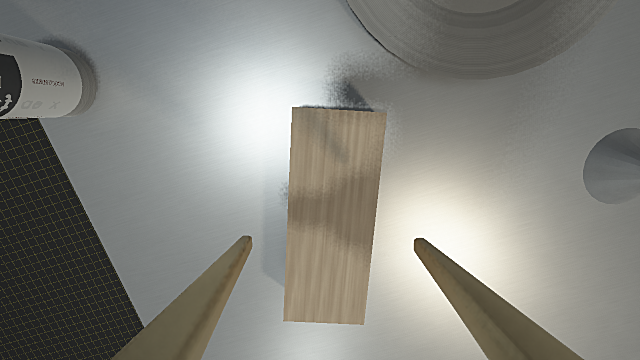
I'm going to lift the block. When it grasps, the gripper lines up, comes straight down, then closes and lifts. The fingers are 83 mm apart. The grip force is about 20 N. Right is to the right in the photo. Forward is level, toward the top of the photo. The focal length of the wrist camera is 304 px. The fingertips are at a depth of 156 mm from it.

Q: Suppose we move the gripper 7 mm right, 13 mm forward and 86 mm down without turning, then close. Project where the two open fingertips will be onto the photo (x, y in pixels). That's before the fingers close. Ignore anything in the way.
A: (282, 179) and (388, 181)

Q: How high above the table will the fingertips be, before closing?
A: 20 mm

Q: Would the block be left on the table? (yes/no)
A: no

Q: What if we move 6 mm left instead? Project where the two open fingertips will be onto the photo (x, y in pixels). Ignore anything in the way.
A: (239, 242) and (401, 244)

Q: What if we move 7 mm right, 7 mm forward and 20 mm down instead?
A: (271, 215) and (415, 217)

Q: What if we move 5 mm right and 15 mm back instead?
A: (263, 269) and (420, 270)

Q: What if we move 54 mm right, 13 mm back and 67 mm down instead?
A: (344, 219) and (456, 221)

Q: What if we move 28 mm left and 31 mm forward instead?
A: (192, 184) and (361, 186)

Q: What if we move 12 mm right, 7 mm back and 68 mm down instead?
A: (287, 212) and (400, 213)

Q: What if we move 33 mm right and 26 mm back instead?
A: (316, 287) and (470, 289)

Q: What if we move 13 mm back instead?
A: (253, 264) and (411, 266)
